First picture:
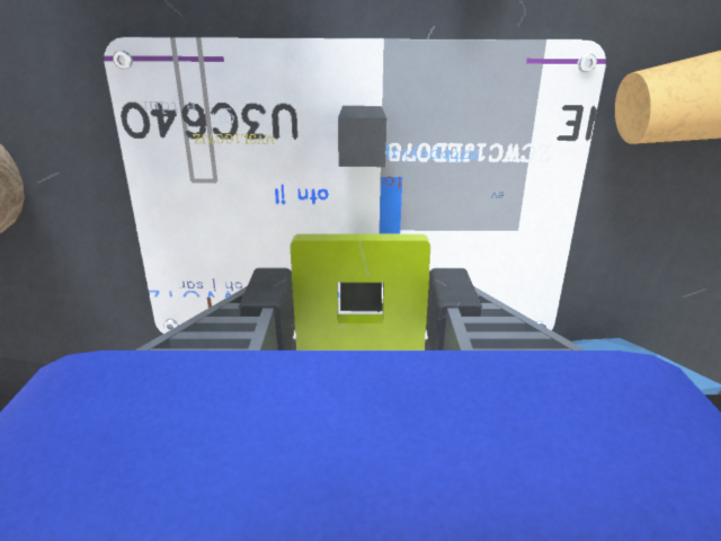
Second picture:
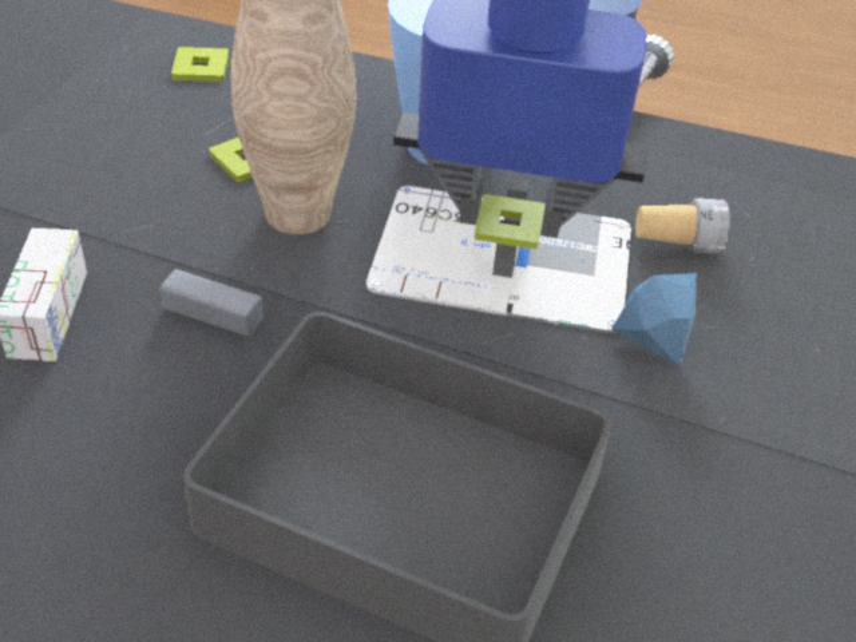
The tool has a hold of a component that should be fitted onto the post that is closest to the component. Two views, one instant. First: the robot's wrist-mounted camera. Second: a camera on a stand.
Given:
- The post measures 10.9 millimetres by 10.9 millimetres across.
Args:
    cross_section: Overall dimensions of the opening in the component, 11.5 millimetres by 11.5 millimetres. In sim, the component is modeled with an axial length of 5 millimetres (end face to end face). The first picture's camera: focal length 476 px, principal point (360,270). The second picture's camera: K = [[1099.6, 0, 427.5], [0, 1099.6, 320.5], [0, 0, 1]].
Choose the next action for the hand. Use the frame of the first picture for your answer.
It's lined up and straight, so push it straight on.
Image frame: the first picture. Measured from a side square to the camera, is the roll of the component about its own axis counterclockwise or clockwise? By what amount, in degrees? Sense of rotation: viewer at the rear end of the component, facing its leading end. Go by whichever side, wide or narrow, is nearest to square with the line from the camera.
0°
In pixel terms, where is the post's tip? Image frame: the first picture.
(361,292)
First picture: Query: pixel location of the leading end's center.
(360,294)
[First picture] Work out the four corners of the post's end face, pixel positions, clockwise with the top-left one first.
(339,273), (382,273), (381,311), (340,311)
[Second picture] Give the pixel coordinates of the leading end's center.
(509,225)
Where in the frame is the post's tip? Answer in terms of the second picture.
(509,227)
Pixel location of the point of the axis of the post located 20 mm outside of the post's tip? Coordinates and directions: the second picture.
(513,196)
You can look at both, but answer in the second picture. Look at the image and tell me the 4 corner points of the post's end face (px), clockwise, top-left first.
(500,219), (521,222), (518,235), (497,232)
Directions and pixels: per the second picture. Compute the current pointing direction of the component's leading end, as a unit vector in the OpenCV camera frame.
[-0.05, 0.72, 0.69]
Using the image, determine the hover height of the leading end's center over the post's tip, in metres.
0.0013
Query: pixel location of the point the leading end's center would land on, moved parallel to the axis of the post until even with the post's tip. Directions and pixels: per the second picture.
(509,227)
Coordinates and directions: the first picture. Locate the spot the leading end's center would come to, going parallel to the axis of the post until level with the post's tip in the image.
(360,292)
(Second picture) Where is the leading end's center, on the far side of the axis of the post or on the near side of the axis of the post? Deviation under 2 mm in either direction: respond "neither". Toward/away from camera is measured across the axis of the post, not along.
neither
